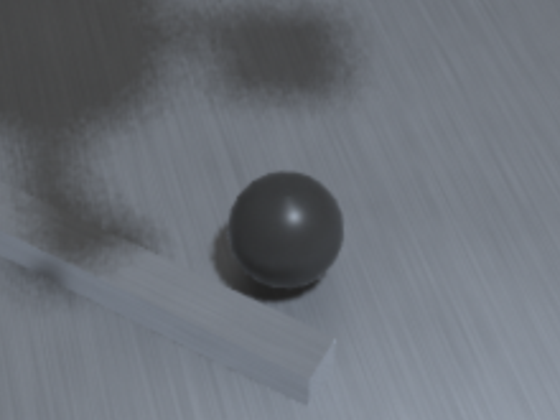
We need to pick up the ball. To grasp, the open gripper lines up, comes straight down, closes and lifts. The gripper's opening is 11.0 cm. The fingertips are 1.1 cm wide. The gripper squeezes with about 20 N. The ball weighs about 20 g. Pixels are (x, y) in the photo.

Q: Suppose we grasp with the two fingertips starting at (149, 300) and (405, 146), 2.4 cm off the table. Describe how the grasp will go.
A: It's held firmly, and lifts cleanly.
